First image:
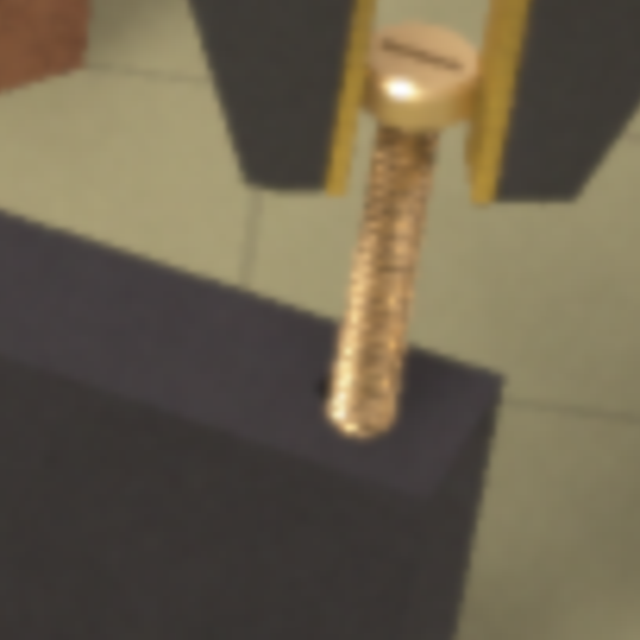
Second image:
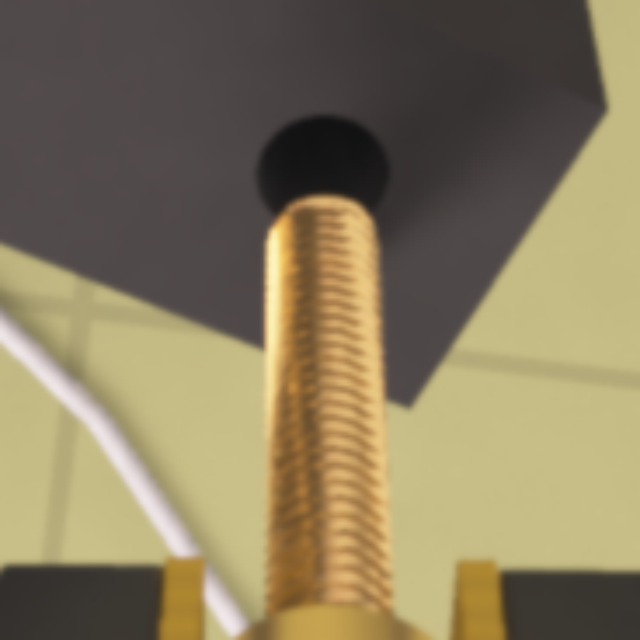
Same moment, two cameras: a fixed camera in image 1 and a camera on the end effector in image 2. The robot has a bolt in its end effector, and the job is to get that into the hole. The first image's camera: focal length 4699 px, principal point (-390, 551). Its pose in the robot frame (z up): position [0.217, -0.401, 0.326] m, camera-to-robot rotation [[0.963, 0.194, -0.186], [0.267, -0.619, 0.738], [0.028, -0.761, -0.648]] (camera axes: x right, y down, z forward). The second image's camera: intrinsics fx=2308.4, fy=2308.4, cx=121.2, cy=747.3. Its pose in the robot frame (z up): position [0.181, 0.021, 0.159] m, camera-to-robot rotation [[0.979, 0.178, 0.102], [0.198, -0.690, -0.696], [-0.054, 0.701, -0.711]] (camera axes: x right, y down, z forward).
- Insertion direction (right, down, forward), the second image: [0.05, -0.70, 0.71]
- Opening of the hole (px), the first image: (355, 392)
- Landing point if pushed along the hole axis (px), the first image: (360, 418)
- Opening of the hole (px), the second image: (322, 174)
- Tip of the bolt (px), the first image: (360, 417)
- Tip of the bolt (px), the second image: (323, 239)
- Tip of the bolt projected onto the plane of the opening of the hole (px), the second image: (323, 238)
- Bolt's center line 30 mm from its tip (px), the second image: (329, 598)
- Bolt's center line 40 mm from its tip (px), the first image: (419, 64)
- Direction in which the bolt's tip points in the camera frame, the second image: [0.05, -0.70, 0.71]
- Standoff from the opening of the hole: 0 mm

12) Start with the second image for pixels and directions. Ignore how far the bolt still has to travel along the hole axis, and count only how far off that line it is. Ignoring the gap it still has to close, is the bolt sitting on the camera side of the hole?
No
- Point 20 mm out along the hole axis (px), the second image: (325, 396)

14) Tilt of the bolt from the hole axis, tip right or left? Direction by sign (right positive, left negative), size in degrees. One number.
0.0

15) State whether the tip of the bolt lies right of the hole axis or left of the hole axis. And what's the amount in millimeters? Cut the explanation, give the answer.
0 mm
